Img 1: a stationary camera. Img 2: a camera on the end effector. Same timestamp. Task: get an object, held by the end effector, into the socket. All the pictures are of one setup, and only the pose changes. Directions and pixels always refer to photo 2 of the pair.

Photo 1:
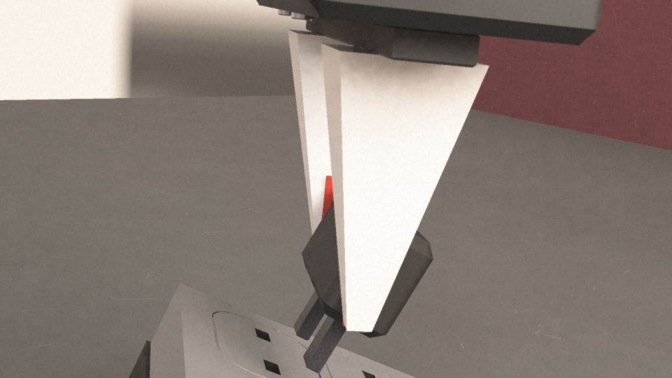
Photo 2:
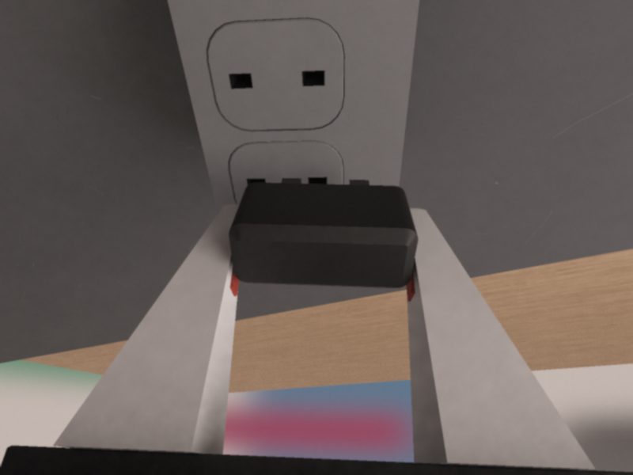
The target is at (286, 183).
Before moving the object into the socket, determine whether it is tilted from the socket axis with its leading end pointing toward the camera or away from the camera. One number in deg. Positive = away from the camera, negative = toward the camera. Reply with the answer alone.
+5

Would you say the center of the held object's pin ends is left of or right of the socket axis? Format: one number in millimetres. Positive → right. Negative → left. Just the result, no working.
+13.1

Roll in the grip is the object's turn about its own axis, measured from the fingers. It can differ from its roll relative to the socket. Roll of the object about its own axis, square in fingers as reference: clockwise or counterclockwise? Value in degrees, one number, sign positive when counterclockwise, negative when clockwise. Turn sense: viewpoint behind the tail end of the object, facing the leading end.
0

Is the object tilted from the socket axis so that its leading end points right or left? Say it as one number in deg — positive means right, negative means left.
+1

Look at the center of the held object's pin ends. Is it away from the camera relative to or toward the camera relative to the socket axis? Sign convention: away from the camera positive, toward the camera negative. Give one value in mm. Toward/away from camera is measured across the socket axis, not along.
-6.8
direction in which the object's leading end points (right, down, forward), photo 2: [0.05, -0.58, 0.81]

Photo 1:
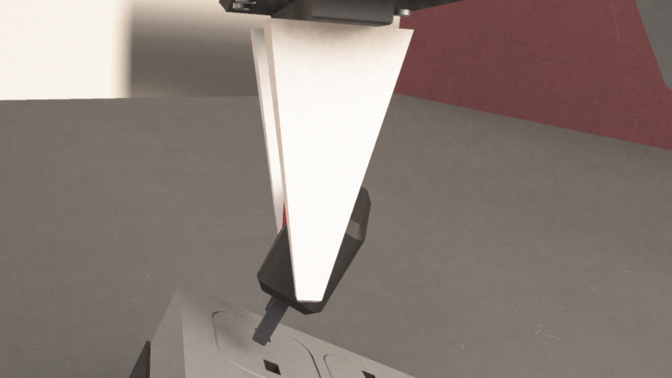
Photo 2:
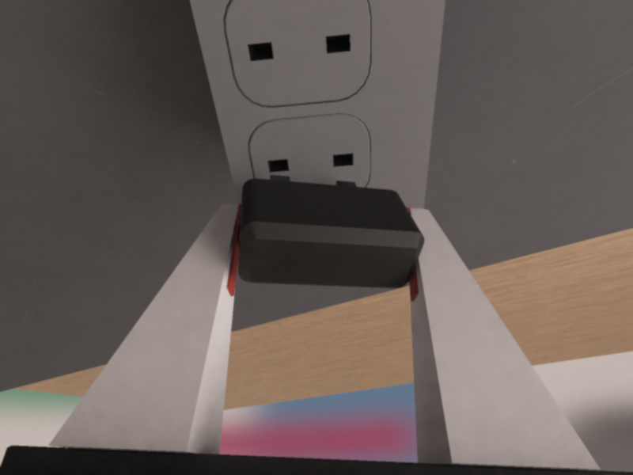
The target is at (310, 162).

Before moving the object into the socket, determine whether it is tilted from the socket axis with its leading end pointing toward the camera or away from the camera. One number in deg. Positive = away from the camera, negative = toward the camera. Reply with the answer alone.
+3

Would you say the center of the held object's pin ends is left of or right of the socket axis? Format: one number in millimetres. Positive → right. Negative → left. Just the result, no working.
+0.3

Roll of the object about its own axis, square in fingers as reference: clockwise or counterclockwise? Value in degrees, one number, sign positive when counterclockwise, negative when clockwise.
-9

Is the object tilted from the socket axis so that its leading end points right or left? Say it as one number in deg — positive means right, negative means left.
-6

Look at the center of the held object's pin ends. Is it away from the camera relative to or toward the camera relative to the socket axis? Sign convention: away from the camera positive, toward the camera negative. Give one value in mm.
+3.7
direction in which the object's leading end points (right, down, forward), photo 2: [-0.11, -0.59, 0.80]
